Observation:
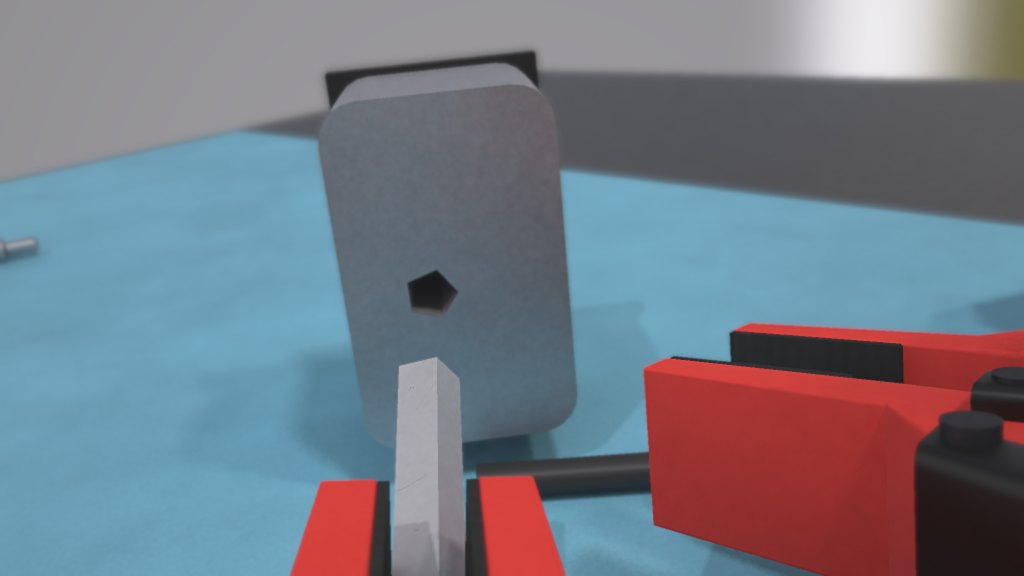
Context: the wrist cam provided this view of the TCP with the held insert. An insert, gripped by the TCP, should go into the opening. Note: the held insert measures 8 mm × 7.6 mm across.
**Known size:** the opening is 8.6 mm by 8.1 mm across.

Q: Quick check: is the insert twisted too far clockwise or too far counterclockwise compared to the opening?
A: clockwise
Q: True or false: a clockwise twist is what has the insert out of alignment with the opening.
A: True
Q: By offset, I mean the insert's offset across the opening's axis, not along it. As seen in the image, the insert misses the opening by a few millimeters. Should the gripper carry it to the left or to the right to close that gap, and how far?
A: To the right, 0.8 mm
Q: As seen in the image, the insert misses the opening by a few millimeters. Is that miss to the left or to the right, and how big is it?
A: To the left, 0.8 mm
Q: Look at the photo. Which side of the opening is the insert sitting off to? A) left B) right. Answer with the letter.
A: A
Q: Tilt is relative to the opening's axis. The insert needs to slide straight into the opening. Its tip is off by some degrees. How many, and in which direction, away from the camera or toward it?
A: 21 degrees, toward the camera.
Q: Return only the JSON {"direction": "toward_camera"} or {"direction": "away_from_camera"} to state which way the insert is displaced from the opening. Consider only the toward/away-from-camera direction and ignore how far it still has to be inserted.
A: {"direction": "toward_camera"}
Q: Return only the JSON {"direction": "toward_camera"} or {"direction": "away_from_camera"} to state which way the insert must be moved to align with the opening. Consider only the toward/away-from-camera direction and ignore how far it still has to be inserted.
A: {"direction": "away_from_camera"}
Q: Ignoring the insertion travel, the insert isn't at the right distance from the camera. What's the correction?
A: Move it farther from the camera.
